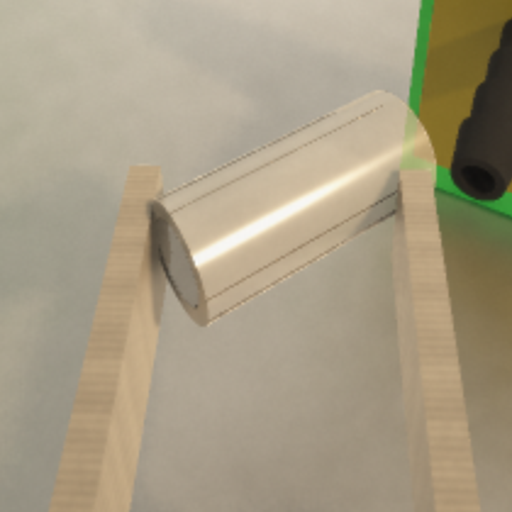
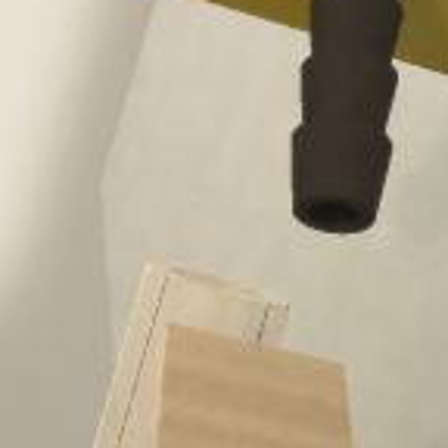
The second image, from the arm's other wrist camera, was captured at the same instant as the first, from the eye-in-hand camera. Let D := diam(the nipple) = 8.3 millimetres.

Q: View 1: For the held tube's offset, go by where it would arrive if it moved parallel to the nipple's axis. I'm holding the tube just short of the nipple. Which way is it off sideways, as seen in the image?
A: Left.
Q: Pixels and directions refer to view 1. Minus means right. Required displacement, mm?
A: -9.2 mm
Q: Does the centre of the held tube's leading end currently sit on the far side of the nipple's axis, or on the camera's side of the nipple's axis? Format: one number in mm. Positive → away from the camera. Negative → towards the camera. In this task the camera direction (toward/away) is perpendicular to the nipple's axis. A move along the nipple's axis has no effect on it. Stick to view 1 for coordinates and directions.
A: -4.7
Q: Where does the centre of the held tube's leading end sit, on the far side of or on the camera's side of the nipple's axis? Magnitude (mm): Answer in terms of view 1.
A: camera's side, 4.7 mm
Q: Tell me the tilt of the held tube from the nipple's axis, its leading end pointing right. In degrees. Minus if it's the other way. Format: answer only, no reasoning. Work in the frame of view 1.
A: 29
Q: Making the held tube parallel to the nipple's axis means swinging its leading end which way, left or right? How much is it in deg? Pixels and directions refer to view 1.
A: left, 29°
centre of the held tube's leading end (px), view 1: (400, 142)
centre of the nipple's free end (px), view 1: (477, 179)
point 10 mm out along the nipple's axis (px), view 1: (451, 247)
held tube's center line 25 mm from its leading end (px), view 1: (199, 250)
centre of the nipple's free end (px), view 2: (333, 215)
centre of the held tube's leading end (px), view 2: (219, 283)
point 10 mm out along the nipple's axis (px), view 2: (320, 337)
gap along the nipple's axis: 4.4 mm
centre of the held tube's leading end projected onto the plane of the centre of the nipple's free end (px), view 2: (228, 234)
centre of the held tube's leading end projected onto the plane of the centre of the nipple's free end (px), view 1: (413, 115)
